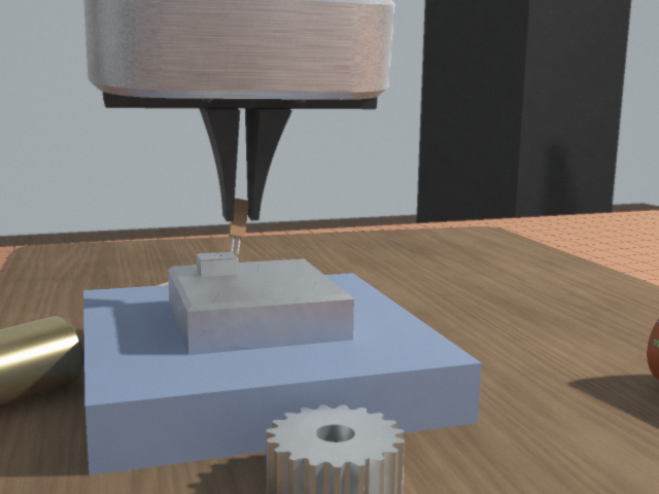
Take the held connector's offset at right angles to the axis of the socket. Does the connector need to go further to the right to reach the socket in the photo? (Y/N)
N
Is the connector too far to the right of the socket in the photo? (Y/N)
Y
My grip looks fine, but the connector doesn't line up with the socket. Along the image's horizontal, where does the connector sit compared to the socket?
To the right of it.
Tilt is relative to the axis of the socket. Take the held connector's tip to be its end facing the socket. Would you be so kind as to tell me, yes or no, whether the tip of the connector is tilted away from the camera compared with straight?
No
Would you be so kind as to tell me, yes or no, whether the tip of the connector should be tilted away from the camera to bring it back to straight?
Yes
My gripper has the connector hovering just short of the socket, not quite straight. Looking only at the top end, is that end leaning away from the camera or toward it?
Away from the camera.
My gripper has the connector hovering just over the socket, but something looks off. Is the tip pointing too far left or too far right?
Too far left.
